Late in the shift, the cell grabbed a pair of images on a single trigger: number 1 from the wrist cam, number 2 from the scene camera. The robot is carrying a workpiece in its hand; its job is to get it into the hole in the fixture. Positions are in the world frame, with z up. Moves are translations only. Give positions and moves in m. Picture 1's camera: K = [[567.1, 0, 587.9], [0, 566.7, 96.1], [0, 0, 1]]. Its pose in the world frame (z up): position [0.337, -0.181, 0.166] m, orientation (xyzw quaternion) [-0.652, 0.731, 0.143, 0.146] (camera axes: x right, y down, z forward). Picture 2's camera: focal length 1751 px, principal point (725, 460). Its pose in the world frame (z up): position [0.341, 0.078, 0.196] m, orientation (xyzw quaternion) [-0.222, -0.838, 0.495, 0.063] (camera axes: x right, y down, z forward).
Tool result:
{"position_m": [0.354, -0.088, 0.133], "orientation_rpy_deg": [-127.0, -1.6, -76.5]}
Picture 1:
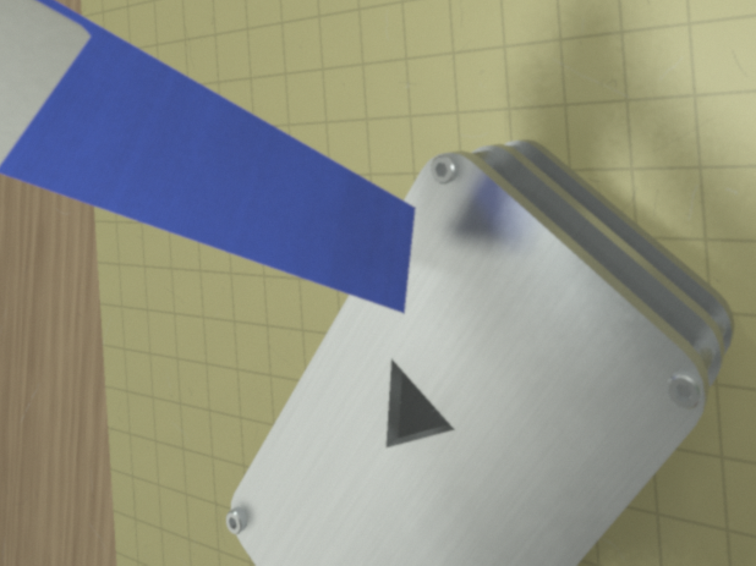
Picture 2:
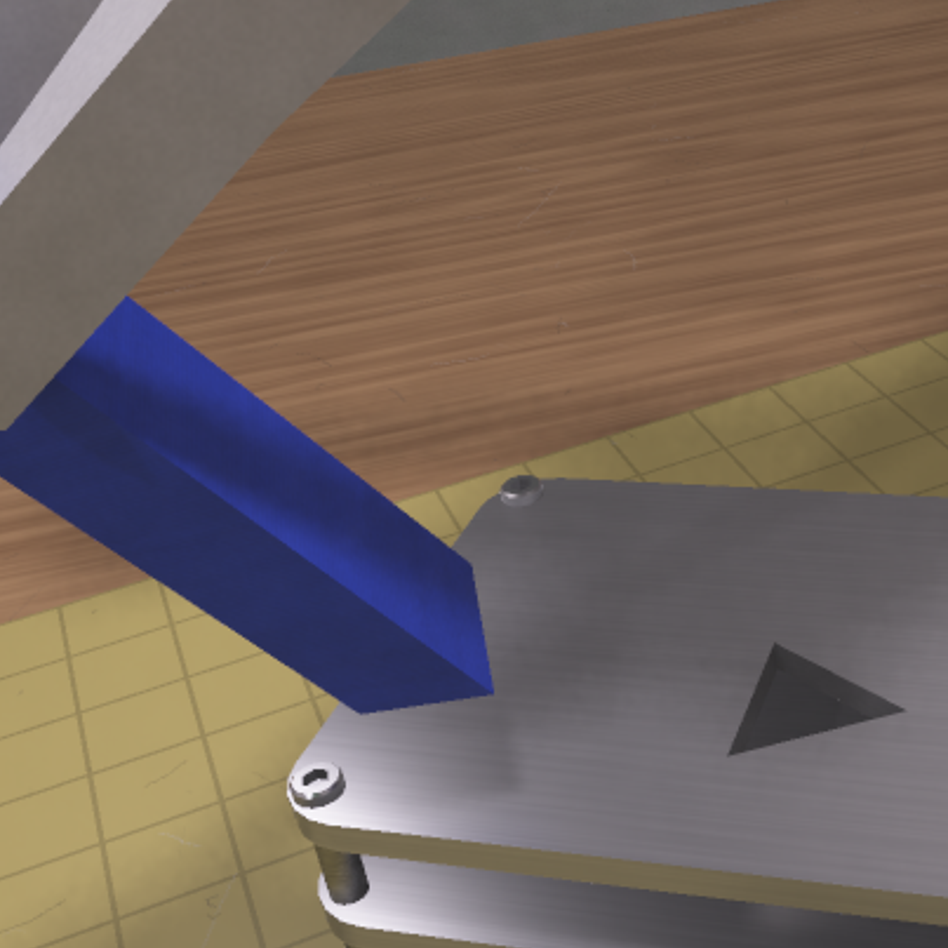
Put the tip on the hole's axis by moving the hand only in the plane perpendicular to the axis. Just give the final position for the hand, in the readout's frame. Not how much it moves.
[0.315, -0.075, 0.133]
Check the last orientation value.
[-127.0, -1.6, -76.5]
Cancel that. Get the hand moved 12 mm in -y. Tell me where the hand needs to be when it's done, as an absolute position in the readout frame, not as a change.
[0.354, -0.100, 0.133]
